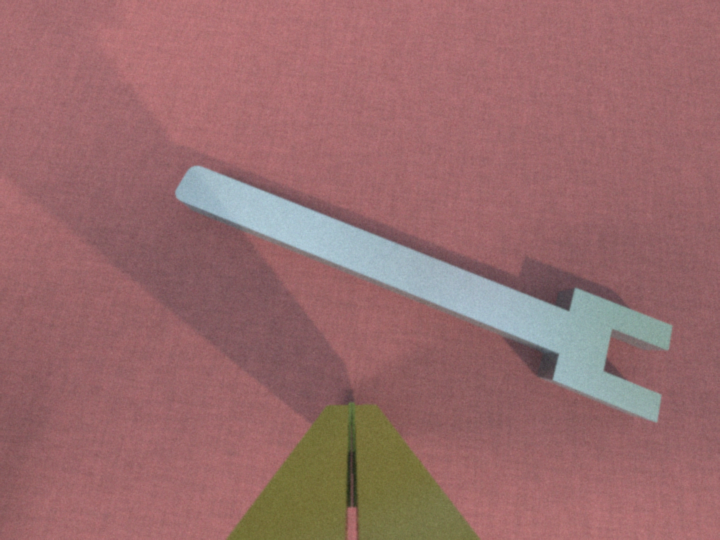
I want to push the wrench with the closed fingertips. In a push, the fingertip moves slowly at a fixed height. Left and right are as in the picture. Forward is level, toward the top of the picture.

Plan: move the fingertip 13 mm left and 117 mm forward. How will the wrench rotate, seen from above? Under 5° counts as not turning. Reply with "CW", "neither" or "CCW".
CW

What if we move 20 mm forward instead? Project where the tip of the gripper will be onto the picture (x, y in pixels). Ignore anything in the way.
(352, 359)
